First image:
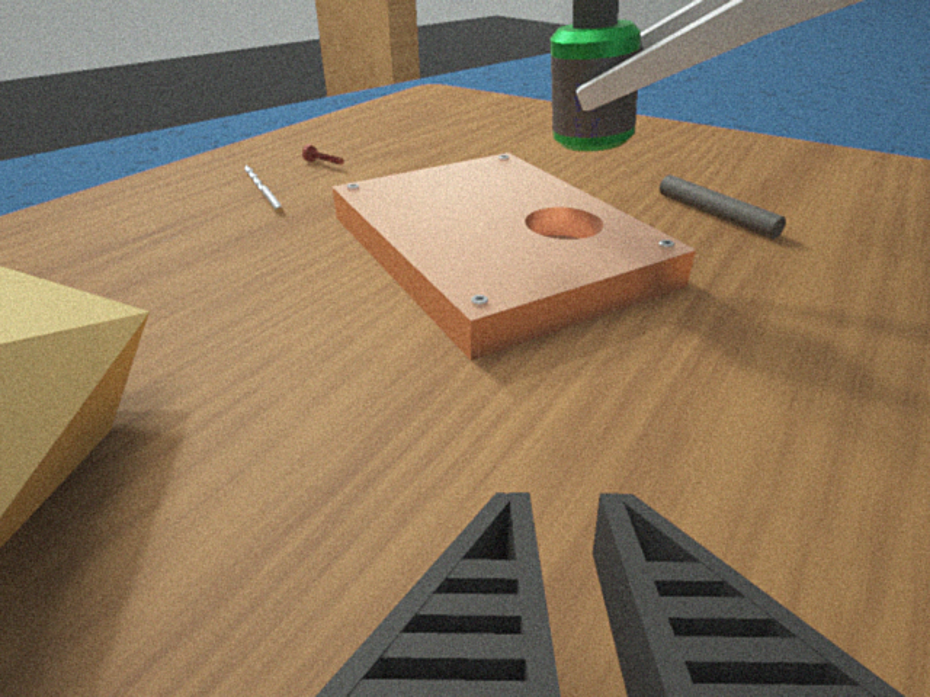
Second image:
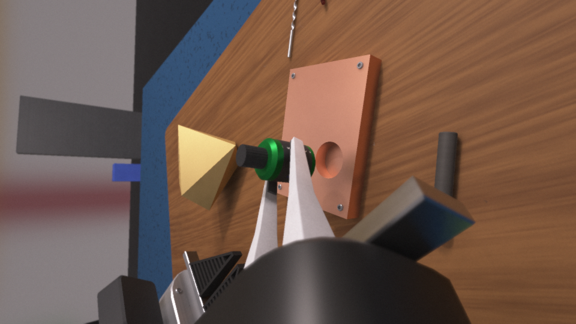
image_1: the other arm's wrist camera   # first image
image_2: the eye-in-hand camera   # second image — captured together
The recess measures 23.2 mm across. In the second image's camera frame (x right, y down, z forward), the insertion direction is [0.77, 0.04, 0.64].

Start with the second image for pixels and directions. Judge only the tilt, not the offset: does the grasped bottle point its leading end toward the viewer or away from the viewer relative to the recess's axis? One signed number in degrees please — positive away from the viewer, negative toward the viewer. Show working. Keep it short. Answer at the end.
Leading end at (305, 164)
30 mm back along its center line: (258, 157)
If it were straight, that would be at (260, 162)
The difference has a component of 2.4 px away from the viewer
At about 1.12 px/mm, that's 2.4 / 1.12 = 2.1 mm
Its back end leans asin(2.1 / 30) = 4° that way, so its leading end points toward the viewer
So: -4

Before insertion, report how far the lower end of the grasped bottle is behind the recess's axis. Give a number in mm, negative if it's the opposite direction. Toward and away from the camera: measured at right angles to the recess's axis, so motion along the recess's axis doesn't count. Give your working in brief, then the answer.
The second image: leading end at (305, 164), recess at (328, 159)
The first image: leading end at (593, 141), recess at (563, 222)
Let g be the gap along the axis, d the offset away from the second image's camera, and s the offset downward in the second image
s ≈ 3.8 mm
In the second image it looks 12.9 mm out along the axis: 0.67 g + 0.74 d - 0.01 s = 12.9
In the first image it looks 22.0 mm out along the axis: 0.92 g - 0.28 d - 0.29 s = 22.0
Solving: g = 23.9 mm, d = -4.1 mm
So: -4.1

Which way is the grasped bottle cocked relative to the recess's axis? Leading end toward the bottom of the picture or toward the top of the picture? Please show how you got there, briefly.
Leading end at (305, 164)
30 mm back along its center line: (258, 157)
If it were straight, that would be at (260, 162)
The difference has a component of 4.6 px toward the top of the picture
At about 2.01 px/mm, that's 4.6 / 2.01 = 2.3 mm
Its back end leans asin(2.3 / 30) = 4° that way, so its leading end points toward the bottom of the picture
So: down
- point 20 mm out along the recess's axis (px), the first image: (570, 154)
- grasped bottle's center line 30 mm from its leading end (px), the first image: (595, 16)
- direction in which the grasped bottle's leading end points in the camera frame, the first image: [0.11, 0.82, 0.57]
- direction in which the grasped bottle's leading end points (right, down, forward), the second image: [0.81, 0.12, 0.58]
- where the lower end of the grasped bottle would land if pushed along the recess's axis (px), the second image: (333, 166)
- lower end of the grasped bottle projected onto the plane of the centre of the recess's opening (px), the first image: (583, 223)
